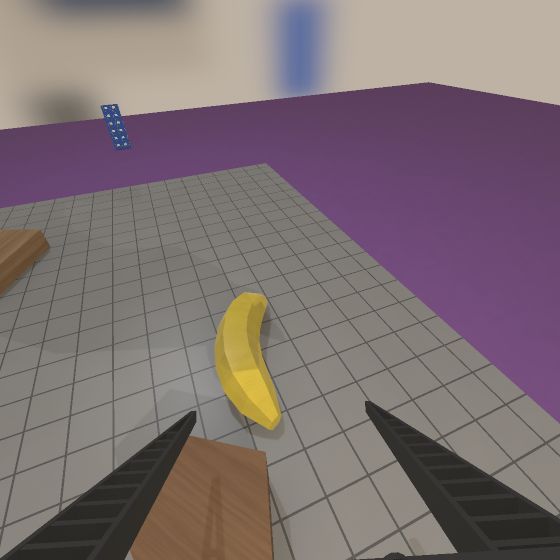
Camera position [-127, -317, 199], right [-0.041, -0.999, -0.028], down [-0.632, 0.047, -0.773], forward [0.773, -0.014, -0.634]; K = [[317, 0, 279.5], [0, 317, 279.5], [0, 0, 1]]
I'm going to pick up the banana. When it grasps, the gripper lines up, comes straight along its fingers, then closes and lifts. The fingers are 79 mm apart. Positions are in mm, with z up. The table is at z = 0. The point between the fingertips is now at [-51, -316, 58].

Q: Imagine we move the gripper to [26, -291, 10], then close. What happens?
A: It's held firmly, and lifts cleanly.

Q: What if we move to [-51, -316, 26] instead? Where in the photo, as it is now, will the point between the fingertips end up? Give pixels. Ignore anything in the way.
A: [282, 442]

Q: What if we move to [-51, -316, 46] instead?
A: [281, 423]

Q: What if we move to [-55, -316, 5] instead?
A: [283, 464]

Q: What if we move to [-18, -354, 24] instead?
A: [341, 383]
